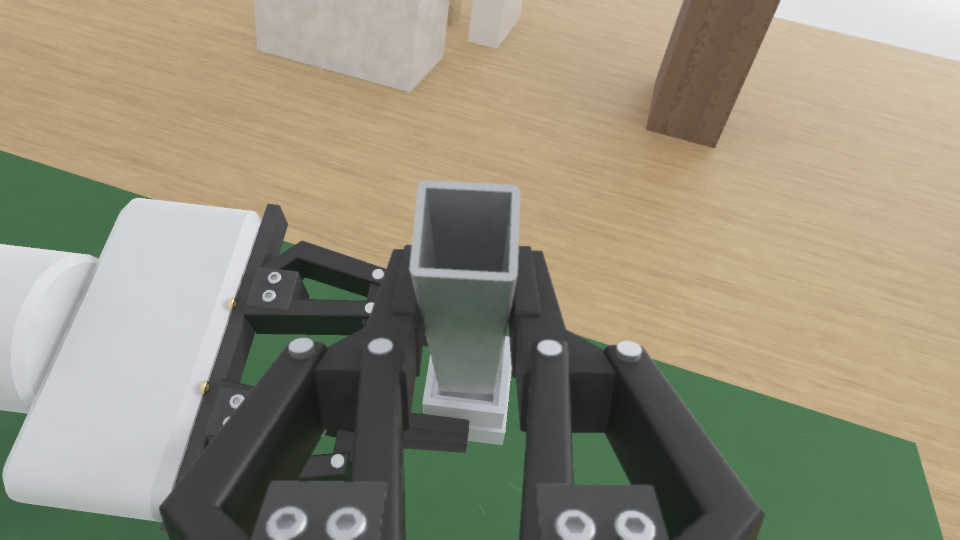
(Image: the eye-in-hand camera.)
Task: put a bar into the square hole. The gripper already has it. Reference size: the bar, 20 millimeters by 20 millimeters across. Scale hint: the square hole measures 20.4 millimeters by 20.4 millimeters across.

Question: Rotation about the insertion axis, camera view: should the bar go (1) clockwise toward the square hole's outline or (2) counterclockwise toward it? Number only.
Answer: 1

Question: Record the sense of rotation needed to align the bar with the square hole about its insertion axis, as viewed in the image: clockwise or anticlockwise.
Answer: clockwise

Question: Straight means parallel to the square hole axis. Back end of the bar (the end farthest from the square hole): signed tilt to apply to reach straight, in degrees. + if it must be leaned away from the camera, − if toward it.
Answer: 6.8°

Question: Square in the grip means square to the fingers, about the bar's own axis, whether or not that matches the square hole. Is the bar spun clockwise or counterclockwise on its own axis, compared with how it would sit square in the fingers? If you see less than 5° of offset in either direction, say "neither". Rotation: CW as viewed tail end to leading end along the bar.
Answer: neither

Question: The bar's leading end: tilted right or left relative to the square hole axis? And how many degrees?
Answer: right, 0.3°
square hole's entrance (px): (468, 369)
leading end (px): (468, 364)
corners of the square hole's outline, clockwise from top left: (444, 340), (499, 346), (493, 400), (436, 393)
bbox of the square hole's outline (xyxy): [436, 340, 499, 400]
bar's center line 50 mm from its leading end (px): (467, 325)
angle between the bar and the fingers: 52.1°
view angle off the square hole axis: 19.0°
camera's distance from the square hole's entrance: 23.8 cm
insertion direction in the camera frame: [0.00, 0.48, 0.88]
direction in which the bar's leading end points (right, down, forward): [0.00, 0.37, 0.93]
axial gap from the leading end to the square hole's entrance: 5.4 mm
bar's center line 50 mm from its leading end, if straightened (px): (468, 306)
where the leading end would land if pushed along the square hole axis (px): (468, 369)
